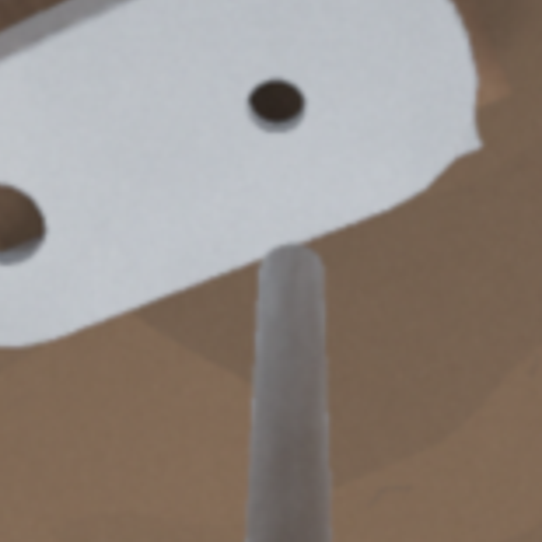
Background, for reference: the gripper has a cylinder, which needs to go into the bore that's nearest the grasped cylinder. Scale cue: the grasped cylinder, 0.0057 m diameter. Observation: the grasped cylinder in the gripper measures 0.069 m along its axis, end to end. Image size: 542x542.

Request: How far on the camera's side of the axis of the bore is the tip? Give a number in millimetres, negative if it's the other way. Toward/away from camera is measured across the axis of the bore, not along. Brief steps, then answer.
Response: Tip at [291, 271], bore at [276, 106]
Gap along the axis ≈ 31.1 mm
Pushed straight in, it lands at [297, 119]
Its miss has a component of 12.1 px away from the camera
Scale that way ≈ 8.19 px/mm
Offset = 12.1 / 8.19 = 1.5 mm
=> -1.5
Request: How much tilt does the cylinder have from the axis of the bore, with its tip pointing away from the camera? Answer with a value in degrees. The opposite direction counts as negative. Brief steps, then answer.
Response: Tip at [291, 271]
30 mm back along its center line: [289, 493]
If it were straight, that would be at [282, 503]
The difference has a component of 10.6 px towards the camera
At about 10.51 px/mm, that's 10.6 / 10.51 = 1.0 mm
Its rear end leans asin(1.0 / 30) = 2° that way, so its tip points away from the camera
=> 2
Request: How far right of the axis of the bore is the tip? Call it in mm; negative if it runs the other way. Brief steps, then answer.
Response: Tip at [291, 271], bore at [276, 106]
Gap along the axis ≈ 31.1 mm
Pushed straight in, it lands at [297, 119]
Its miss has a component of 21.6 px right
Scale that way ≈ 9.09 px/mm
Offset = 21.6 / 9.09 = 2.4 mm
=> 2.4
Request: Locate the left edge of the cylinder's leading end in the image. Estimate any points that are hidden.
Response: [259, 269]
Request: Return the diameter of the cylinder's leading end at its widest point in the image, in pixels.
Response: 64 px
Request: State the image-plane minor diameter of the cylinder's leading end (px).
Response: 55 px
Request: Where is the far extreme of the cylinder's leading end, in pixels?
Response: [289, 298]
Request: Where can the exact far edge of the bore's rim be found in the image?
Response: [274, 133]
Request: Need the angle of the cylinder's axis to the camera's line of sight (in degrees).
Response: 31 degrees
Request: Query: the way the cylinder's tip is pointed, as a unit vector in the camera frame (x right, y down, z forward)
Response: [-0.01, -0.52, 0.85]
